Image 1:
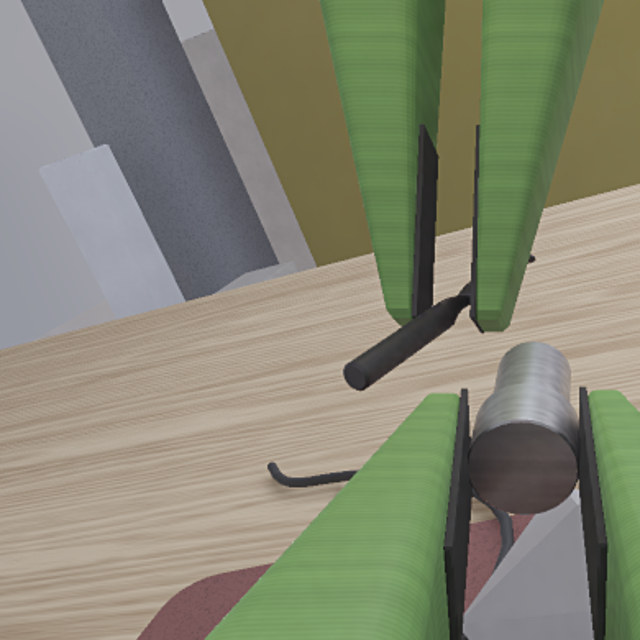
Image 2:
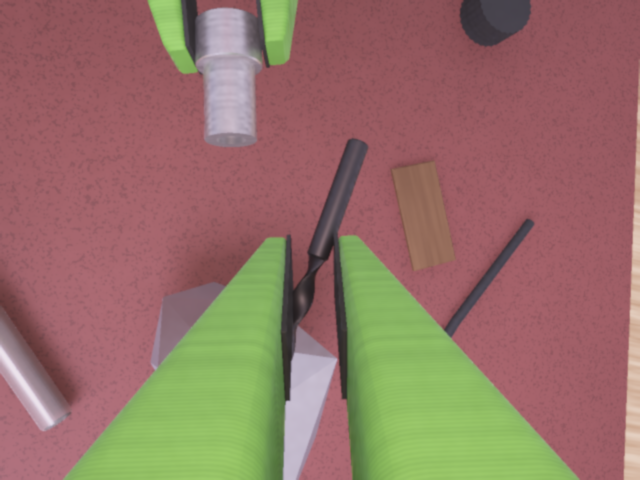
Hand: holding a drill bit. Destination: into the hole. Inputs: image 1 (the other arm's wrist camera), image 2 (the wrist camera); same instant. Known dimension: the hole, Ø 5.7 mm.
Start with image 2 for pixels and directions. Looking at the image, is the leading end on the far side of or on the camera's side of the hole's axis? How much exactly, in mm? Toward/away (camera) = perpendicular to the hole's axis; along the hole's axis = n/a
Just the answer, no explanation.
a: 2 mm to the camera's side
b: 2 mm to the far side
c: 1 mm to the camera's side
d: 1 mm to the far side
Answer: d
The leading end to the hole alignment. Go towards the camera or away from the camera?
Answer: Towards
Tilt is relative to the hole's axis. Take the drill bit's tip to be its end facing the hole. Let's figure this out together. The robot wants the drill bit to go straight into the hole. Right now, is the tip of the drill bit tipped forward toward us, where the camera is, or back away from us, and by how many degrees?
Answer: Forward toward us, 2 degrees.
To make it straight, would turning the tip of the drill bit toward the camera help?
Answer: No
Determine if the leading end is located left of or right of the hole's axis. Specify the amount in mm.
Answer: Right, 25 mm
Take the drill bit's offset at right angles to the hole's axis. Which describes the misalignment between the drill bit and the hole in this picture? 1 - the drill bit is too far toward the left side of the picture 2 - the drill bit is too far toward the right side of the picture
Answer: 2
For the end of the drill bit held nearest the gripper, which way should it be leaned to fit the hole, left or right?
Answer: right
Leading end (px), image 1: [354, 377]
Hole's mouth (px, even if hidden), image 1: [534, 375]
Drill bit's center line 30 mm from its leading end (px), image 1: [459, 304]
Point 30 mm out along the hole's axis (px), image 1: [544, 292]
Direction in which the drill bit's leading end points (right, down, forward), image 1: [-0.42, 0.43, -0.80]
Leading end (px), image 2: [358, 141]
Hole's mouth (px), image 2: [231, 140]
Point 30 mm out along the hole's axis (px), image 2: [234, 292]
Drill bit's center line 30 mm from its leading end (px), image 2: [307, 283]
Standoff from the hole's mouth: 1 mm
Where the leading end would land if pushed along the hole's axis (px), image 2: [358, 138]
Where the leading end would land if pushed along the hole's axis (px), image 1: [353, 380]
